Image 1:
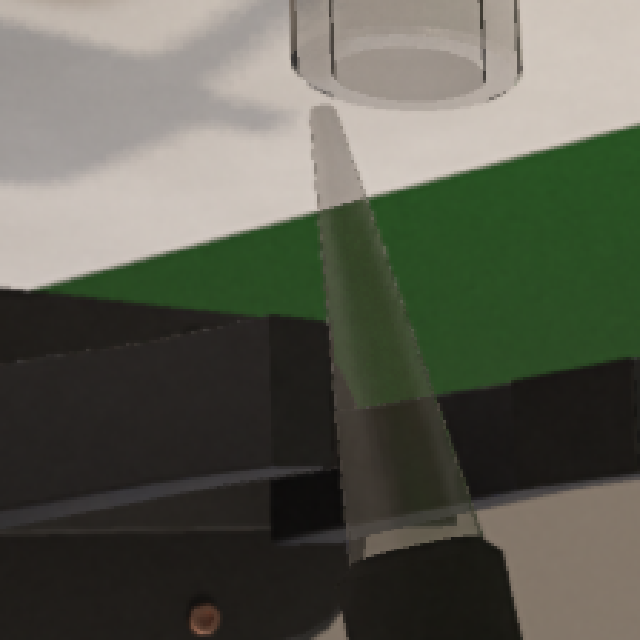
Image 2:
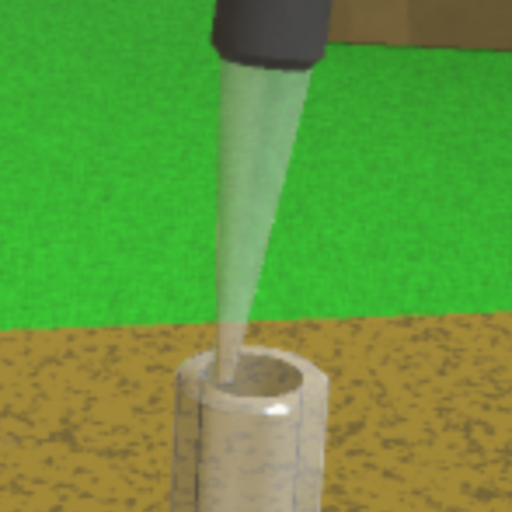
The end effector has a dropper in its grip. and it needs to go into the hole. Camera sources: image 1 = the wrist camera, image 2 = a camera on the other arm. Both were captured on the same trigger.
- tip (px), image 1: [322, 109]
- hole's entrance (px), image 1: [410, 75]
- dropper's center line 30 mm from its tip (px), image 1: [432, 622]
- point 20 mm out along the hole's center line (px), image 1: [425, 421]
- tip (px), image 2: [223, 380]
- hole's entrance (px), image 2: [252, 375]
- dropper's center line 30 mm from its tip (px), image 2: [272, 10]
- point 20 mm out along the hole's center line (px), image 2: [265, 146]
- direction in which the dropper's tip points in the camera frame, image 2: [-0.11, 0.97, 0.23]
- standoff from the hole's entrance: 1.6 mm
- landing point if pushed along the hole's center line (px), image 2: [222, 397]
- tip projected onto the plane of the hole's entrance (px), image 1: [321, 83]
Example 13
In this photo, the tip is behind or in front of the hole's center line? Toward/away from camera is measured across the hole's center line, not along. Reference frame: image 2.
in front
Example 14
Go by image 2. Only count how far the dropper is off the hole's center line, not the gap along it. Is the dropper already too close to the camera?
Yes
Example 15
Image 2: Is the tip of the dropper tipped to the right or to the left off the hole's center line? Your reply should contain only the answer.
left
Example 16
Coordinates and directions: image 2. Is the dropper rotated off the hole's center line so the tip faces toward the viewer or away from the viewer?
toward
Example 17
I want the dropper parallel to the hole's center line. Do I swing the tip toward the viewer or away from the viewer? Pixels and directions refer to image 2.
away
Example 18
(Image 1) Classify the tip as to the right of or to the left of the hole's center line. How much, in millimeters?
left, 4.8 mm
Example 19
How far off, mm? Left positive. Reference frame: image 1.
4.8 mm
